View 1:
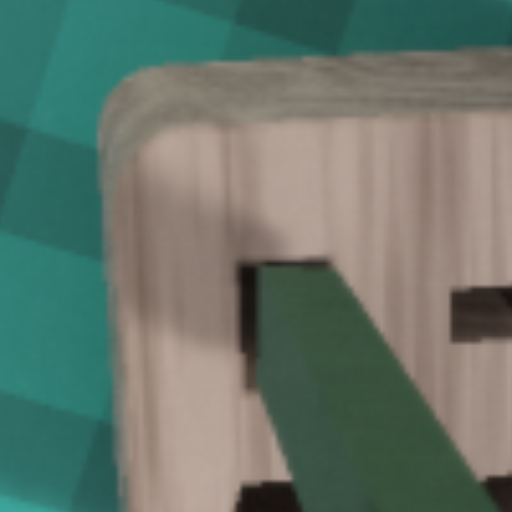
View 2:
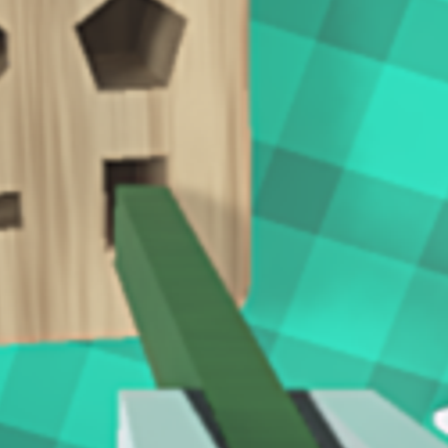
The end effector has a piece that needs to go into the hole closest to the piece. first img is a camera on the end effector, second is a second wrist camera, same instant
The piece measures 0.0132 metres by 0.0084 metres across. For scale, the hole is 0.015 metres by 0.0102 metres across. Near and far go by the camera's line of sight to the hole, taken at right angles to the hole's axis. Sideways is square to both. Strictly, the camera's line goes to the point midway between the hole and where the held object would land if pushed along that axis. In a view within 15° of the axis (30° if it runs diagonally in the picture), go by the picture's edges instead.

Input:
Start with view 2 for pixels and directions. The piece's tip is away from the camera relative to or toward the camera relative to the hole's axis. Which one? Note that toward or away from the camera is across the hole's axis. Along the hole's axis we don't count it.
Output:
away
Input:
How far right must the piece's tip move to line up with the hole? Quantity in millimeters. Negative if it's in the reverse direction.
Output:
1
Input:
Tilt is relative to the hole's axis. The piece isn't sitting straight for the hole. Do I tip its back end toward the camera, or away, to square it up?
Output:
Toward
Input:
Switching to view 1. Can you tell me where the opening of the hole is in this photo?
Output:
[286, 327]
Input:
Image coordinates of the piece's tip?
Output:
[296, 326]
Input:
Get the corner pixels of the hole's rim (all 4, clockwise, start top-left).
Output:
[239, 265], [329, 259], [332, 387], [243, 393]
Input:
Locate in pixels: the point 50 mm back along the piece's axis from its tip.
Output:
[365, 465]
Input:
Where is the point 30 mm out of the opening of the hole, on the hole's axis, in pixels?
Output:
[325, 411]
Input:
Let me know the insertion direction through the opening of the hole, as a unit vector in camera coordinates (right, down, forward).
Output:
[0.00, -0.28, 0.96]
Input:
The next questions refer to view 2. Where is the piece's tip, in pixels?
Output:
[141, 226]
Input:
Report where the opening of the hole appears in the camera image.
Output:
[136, 202]
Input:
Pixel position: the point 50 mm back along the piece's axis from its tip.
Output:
[195, 347]
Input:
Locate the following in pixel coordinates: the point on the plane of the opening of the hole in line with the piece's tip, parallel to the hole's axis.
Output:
[135, 215]
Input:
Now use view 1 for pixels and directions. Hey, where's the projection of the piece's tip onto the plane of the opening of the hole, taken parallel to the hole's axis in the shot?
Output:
[287, 308]
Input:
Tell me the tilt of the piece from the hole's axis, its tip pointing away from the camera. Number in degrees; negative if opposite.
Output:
3
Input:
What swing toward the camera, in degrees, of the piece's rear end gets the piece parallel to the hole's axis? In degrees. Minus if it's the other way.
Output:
-3
